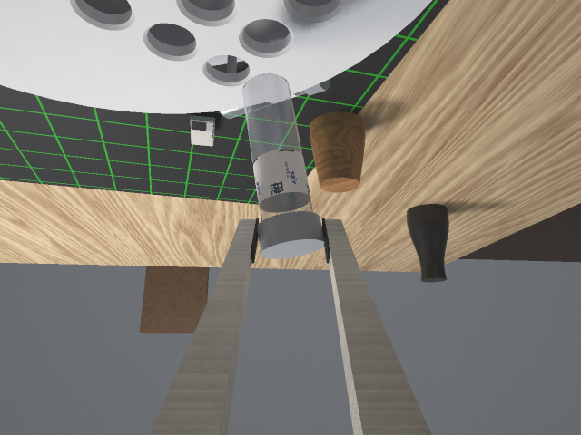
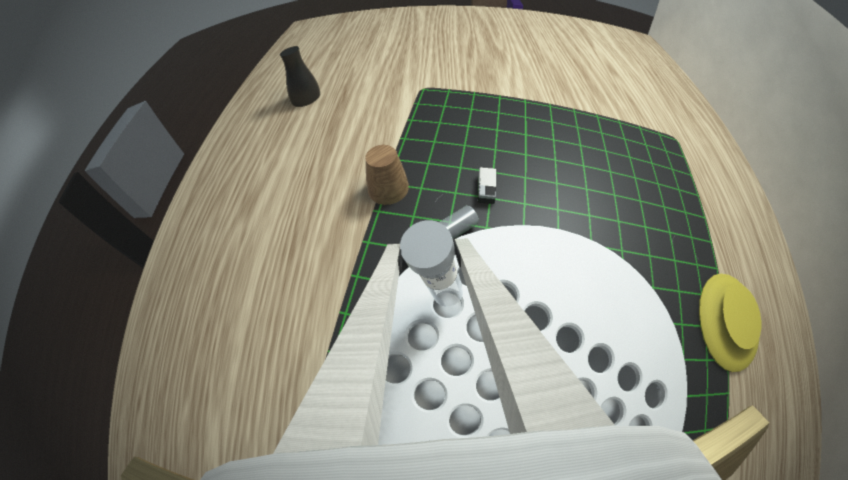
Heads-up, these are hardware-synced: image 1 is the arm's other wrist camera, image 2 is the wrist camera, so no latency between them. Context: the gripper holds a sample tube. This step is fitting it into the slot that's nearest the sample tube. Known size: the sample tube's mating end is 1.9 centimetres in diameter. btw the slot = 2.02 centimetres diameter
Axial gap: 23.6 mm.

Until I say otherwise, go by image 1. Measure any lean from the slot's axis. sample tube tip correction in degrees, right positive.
9.1
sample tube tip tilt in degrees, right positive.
-9.1
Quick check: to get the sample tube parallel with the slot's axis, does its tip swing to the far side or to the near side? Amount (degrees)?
near side, 1.7°
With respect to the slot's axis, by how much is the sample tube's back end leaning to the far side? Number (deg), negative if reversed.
-1.7
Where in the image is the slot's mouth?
(266, 39)
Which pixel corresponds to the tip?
(265, 87)
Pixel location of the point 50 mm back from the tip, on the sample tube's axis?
(285, 202)
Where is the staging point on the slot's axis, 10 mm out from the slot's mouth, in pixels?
(266, 59)
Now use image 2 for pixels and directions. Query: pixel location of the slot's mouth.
(447, 303)
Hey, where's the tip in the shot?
(448, 292)
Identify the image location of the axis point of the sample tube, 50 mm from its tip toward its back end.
(433, 260)
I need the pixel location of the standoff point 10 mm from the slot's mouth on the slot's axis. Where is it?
(447, 298)
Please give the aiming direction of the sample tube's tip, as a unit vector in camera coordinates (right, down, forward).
[0.21, 0.45, 0.87]
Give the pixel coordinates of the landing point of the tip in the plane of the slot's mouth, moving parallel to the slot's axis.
(447, 303)
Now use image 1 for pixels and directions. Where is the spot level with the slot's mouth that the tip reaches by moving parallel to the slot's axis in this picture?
(266, 39)
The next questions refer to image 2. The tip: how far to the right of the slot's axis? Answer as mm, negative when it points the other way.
0.1
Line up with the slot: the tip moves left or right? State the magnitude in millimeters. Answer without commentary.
left, 0.1 mm
